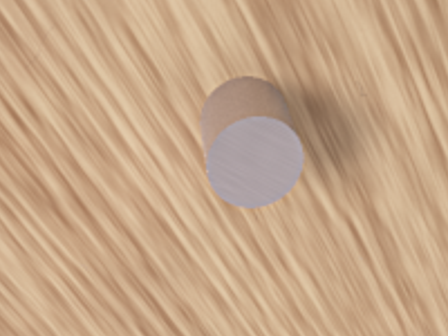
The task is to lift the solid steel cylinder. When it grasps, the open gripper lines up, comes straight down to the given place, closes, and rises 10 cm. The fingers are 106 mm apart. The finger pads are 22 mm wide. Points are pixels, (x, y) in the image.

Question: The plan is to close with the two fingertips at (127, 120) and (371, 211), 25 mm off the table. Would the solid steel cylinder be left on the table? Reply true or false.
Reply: false
